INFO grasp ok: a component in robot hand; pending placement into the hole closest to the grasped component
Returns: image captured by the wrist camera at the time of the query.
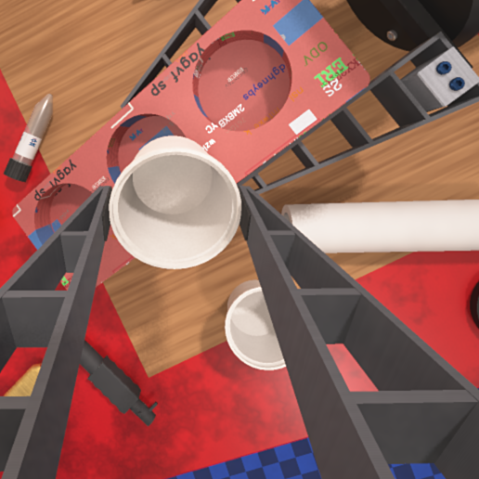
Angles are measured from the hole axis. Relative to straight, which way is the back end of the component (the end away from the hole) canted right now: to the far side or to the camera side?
Camera side

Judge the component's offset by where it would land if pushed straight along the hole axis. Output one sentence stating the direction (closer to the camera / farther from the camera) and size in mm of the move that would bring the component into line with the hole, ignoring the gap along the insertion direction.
Move it 10.7 mm farther from the camera.

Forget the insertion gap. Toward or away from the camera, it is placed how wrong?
Too much toward the camera

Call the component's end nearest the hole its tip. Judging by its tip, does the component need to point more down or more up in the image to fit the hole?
down

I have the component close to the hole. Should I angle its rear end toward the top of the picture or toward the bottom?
Top

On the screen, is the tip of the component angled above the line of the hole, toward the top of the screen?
Yes

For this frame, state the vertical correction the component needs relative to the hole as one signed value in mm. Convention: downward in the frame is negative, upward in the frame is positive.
+9.8 mm

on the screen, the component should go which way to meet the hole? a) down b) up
b
